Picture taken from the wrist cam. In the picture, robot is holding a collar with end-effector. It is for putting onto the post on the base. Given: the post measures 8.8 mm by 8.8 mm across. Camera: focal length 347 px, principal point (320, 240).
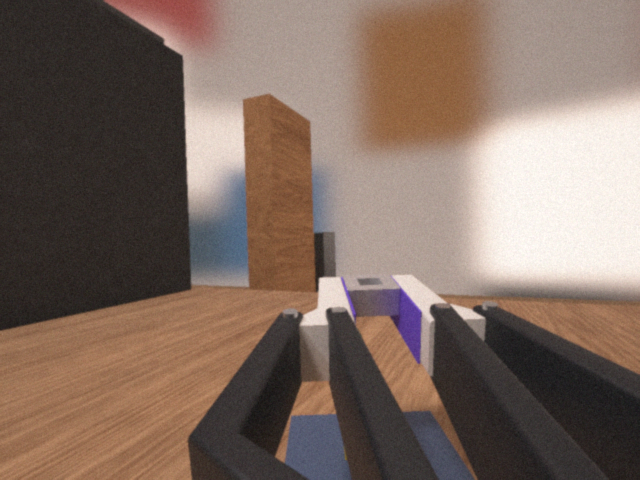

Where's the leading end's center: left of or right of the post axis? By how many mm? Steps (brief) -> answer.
Leading end at (369, 306), post at (350, 328)
Gap along the axis ≈ 10.6 mm
Pushed straight on, it lands at (370, 331)
Its miss has a component of 19.4 px right
Scale that way ≈ 2.35 px/mm
Offset = 19.4 / 2.35 = 8.3 mm
Answer: 8.3 mm right

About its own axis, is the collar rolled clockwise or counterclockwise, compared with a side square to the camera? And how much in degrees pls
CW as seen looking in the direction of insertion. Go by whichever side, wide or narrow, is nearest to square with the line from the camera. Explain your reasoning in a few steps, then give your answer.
Across its leading end, its midline runs from (345, 307) to (394, 305)
Square to the camera, that would run from (345, 306) to (394, 307)
So it's rolled about 10° counterclockwise
Answer: 10 deg counterclockwise

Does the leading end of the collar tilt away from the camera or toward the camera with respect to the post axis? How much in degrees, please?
10 deg away

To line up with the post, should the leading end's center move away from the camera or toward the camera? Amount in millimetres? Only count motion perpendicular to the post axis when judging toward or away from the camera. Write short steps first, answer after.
Leading end at (369, 306), post at (350, 328)
Gap along the axis ≈ 10.6 mm
Pushed straight on, it lands at (370, 331)
Its miss has a component of 3.0 px toward the camera
Scale that way ≈ 0.65 px/mm
Offset = 3.0 / 0.65 = 4.6 mm
Answer: 4.6 mm away

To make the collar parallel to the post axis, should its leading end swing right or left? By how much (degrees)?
1 deg right

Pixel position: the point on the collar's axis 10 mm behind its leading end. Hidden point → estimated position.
(369, 284)

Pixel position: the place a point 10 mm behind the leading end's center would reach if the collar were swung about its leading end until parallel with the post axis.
(369, 283)

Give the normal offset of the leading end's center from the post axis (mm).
9.5
